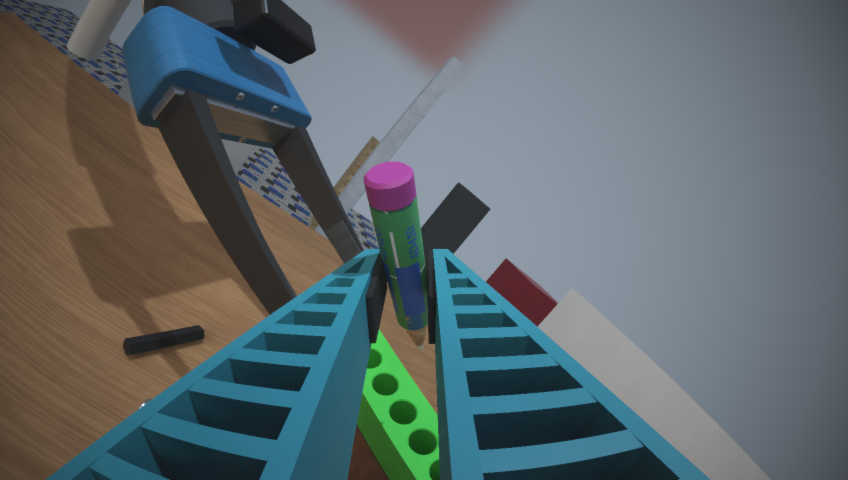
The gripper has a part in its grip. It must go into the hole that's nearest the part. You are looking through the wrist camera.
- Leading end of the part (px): [420, 349]
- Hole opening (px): [403, 411]
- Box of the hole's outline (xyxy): [389, 400, 416, 423]
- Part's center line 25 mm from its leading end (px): [414, 315]
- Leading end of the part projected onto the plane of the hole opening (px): [402, 405]
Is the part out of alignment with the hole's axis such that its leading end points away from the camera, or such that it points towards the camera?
Away
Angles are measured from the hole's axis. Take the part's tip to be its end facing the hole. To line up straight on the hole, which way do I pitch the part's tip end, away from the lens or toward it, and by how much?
Toward the lens, 11°
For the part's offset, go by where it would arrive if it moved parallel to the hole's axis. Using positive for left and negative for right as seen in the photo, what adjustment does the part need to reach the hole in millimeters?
-1.3 mm
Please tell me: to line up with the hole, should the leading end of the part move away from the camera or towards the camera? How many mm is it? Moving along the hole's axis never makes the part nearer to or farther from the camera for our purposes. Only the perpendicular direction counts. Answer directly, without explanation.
Towards, 3.8 mm
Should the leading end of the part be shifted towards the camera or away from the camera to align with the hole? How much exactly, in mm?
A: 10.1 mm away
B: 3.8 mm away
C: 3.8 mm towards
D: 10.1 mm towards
C
